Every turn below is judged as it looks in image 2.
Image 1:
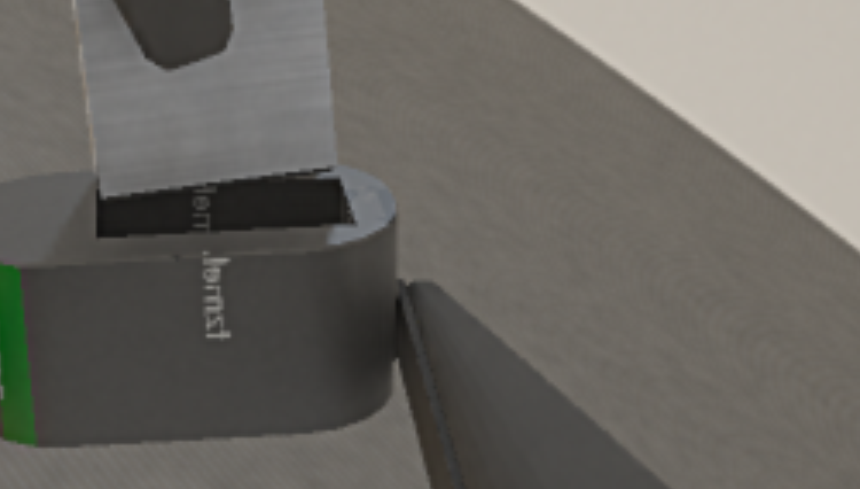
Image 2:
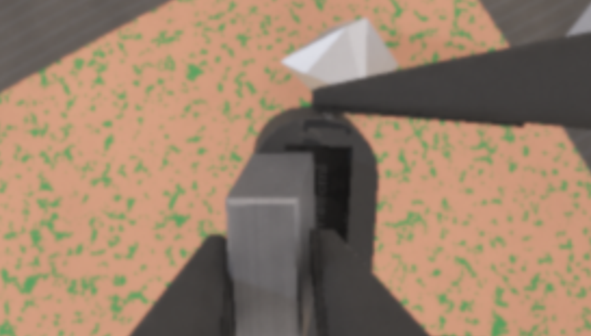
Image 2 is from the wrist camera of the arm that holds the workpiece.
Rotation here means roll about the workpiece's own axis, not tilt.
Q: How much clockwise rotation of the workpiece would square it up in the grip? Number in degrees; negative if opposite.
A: 0
